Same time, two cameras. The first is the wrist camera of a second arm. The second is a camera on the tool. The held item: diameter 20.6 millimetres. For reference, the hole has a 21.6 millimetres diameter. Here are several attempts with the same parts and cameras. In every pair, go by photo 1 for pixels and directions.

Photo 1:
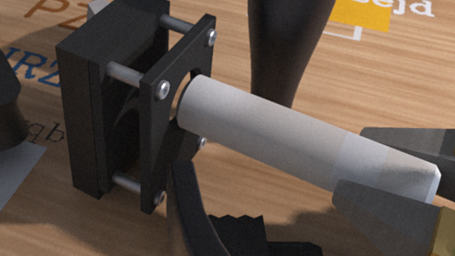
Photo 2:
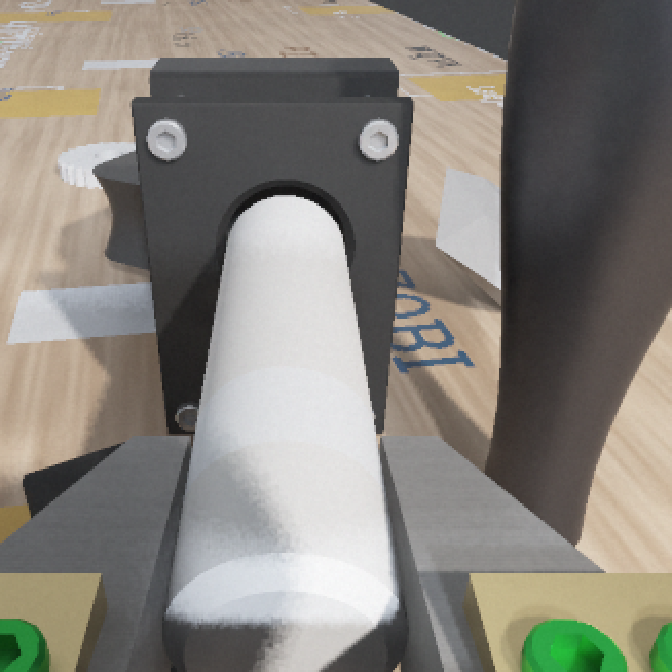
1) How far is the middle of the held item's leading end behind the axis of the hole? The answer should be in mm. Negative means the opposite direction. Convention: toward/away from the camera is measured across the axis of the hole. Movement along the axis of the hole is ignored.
0

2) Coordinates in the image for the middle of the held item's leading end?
[186, 99]

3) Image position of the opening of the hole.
[186, 99]

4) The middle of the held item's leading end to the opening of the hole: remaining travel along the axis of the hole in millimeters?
0 mm

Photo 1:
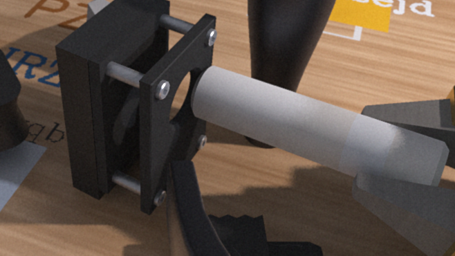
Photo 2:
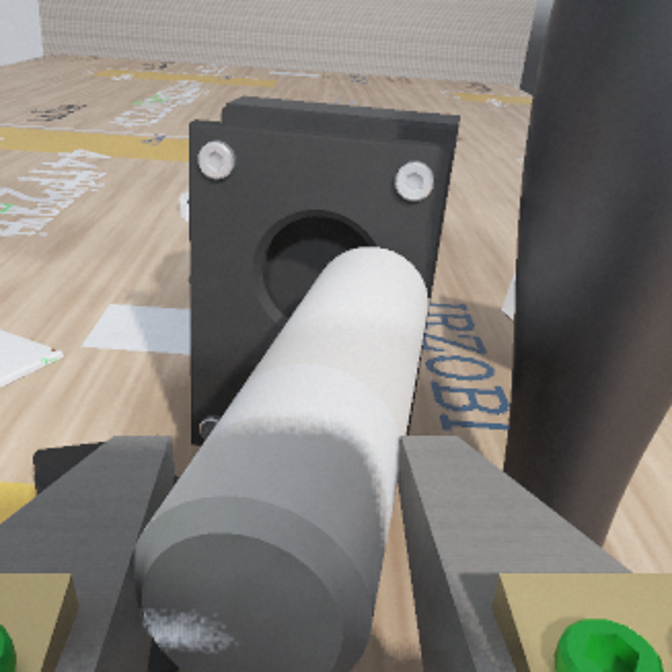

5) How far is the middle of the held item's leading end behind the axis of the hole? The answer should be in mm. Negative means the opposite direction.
9

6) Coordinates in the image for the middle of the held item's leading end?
[201, 89]

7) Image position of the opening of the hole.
[186, 99]

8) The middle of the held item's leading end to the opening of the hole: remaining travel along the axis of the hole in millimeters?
1 mm

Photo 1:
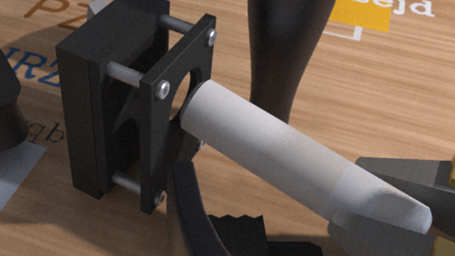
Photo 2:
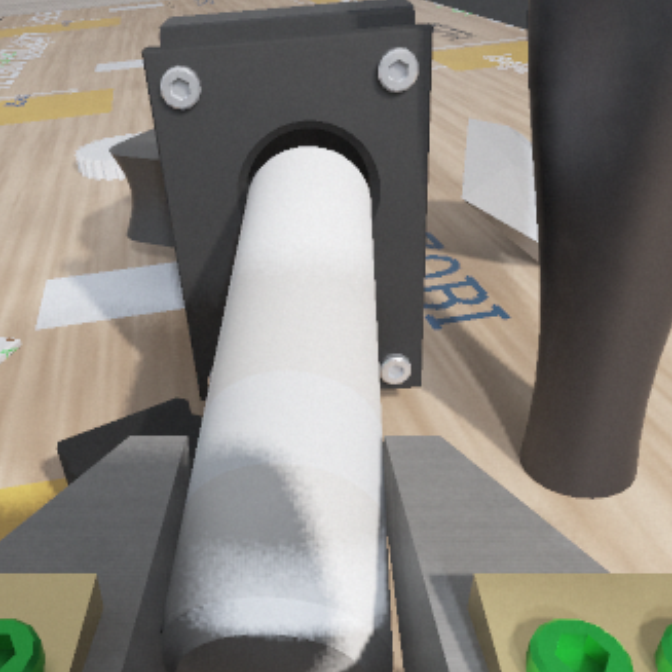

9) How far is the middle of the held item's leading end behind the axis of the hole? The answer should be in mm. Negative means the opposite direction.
0

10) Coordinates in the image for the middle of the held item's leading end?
[192, 101]

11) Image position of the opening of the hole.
[186, 99]

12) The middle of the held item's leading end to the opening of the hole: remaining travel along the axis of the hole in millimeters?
3 mm

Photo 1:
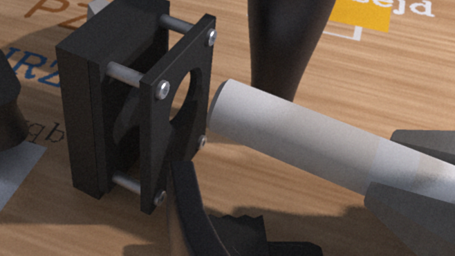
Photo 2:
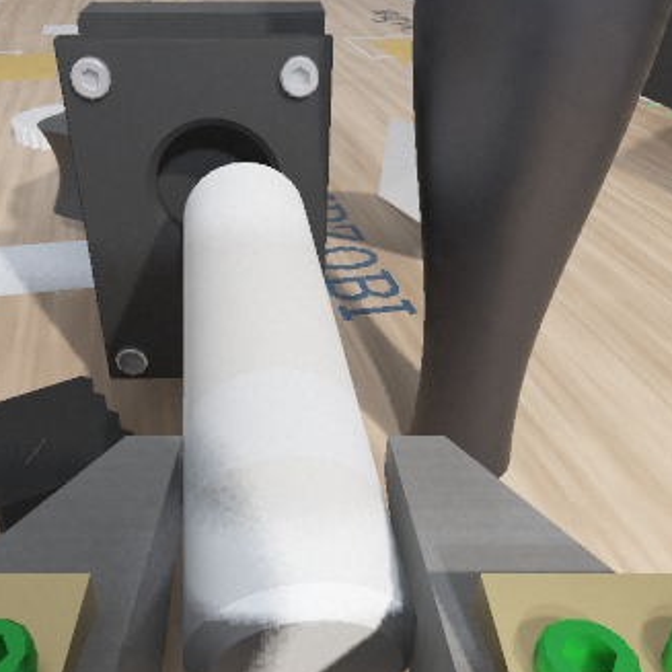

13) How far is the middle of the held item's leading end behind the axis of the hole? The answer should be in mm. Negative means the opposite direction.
5

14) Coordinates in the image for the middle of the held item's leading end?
[215, 102]

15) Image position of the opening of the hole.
[186, 99]

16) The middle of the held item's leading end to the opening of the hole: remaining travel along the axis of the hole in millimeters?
9 mm

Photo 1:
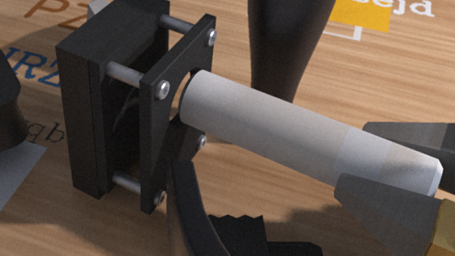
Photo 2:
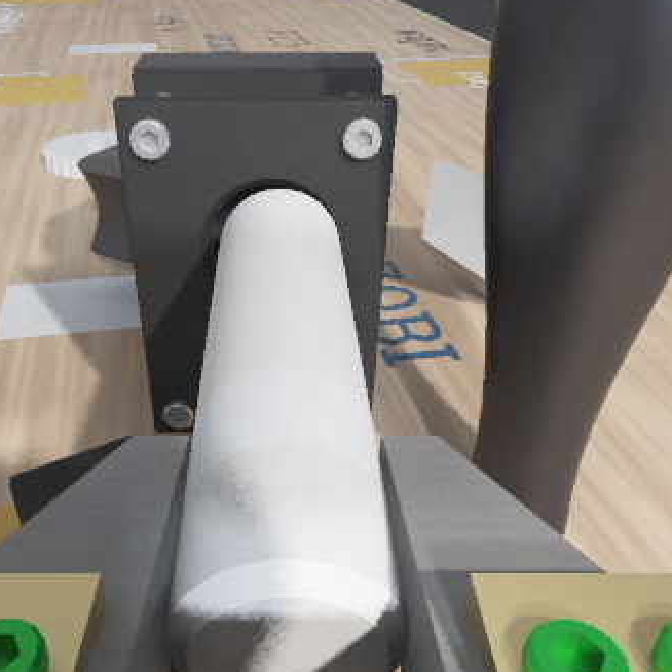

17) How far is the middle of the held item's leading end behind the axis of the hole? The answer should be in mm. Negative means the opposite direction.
0

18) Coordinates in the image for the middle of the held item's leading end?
[189, 94]

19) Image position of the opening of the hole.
[186, 99]

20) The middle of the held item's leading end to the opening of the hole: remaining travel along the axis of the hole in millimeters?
0 mm
